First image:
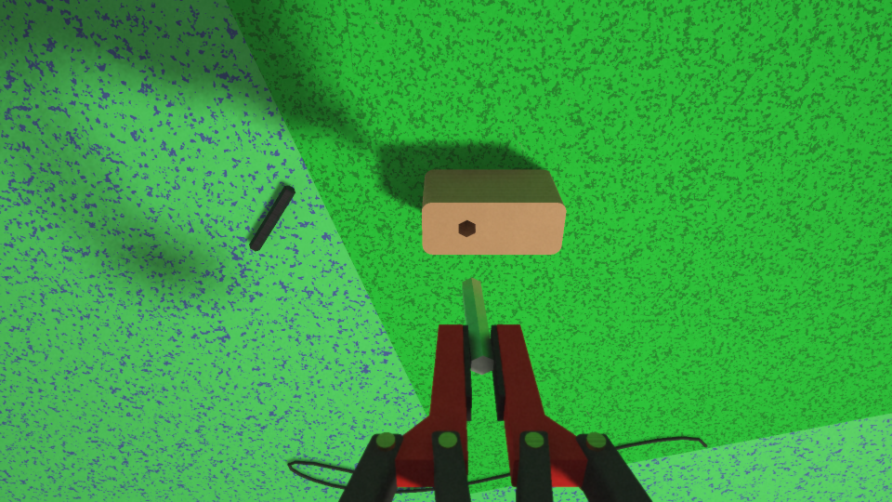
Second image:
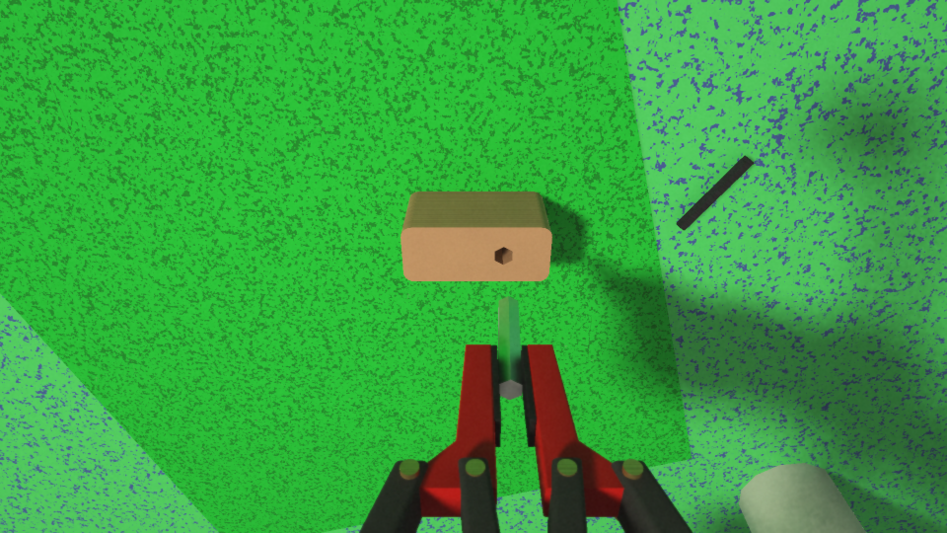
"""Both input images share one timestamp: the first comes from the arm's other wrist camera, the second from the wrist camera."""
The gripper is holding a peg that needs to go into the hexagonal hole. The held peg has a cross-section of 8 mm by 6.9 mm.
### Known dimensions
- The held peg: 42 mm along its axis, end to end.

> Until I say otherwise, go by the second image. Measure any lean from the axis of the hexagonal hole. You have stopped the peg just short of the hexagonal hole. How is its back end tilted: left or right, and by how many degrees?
Left, 2°
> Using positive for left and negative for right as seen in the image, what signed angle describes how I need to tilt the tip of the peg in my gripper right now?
2°
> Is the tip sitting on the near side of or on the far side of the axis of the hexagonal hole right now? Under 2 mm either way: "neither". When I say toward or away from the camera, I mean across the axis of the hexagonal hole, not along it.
Near side
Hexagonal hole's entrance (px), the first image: [467, 228]
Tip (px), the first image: [471, 286]
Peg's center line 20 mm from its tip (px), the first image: [476, 319]
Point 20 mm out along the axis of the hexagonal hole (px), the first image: [468, 252]
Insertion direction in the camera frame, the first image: [0.00, -0.52, 0.85]
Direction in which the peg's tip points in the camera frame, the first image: [-0.04, -0.52, 0.86]
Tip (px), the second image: [508, 305]
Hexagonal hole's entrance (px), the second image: [503, 256]
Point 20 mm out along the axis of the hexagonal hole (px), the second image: [505, 281]
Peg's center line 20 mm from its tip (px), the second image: [509, 341]
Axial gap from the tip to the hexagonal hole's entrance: 3.96 cm
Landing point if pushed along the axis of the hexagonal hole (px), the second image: [503, 250]
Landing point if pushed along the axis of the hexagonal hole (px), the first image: [467, 234]
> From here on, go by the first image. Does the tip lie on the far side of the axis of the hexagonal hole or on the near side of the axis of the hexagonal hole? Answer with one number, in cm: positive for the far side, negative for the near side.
0.28
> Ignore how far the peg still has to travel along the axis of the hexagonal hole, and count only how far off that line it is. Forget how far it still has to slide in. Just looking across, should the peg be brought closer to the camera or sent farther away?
closer
